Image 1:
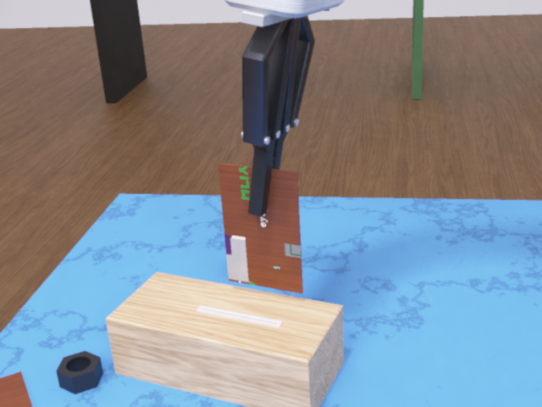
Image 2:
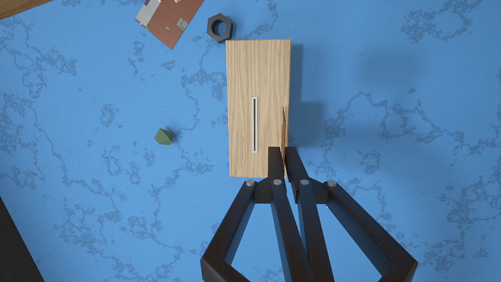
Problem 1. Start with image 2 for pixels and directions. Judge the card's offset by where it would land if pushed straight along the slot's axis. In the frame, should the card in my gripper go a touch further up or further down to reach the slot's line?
up
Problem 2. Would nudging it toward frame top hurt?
No
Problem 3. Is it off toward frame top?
No
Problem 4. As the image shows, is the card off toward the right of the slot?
Yes
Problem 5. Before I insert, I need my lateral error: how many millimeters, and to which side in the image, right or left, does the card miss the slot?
28.3 mm, right
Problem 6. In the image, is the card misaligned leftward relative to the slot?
No
